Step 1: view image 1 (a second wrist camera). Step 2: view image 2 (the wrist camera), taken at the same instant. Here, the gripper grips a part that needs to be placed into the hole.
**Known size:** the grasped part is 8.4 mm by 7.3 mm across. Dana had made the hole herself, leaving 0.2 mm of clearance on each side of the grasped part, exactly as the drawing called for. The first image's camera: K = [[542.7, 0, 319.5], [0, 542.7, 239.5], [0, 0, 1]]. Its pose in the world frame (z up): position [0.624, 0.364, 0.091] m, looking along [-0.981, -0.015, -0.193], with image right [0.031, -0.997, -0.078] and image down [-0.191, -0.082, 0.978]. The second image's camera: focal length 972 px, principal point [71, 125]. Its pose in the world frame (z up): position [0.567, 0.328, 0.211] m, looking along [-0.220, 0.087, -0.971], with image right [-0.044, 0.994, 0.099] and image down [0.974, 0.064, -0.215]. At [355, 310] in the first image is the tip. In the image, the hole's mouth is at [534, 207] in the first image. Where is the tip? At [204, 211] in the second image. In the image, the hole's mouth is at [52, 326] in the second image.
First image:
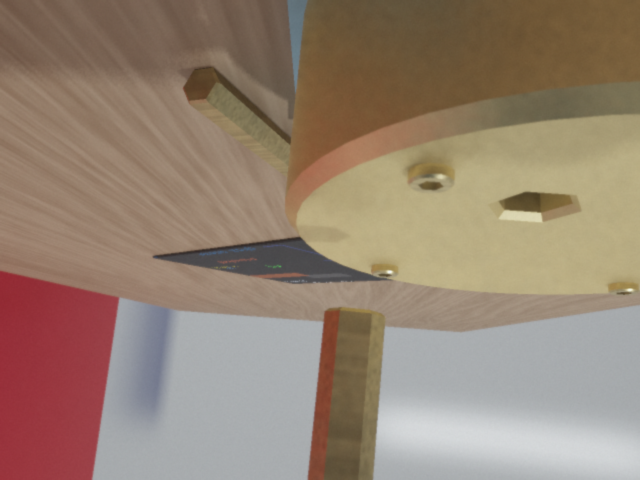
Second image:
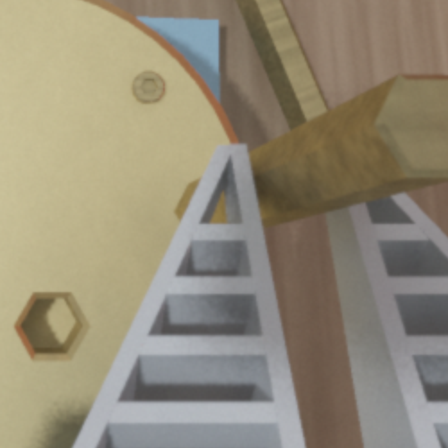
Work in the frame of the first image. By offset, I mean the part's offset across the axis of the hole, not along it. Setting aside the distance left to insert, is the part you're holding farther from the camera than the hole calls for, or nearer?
Farther
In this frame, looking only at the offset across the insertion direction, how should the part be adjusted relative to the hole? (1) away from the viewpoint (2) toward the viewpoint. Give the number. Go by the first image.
2
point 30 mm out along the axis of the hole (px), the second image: [73, 346]
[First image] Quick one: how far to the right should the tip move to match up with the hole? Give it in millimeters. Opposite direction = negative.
21.7
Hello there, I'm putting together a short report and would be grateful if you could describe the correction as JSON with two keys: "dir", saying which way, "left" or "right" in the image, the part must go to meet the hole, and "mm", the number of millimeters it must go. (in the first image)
{"dir": "right", "mm": 21.7}
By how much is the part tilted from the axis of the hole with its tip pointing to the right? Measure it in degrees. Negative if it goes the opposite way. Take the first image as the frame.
2
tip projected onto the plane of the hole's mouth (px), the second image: [186, 214]
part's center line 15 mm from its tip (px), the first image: [345, 424]
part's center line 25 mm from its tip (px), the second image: [264, 188]
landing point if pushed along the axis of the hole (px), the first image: [359, 235]
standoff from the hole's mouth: 10.9 mm
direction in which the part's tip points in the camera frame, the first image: [0.10, -0.97, 0.22]
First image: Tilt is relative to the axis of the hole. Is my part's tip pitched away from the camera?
No.
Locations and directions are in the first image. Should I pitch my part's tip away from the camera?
Yes.
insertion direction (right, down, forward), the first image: [0.08, -0.96, 0.28]
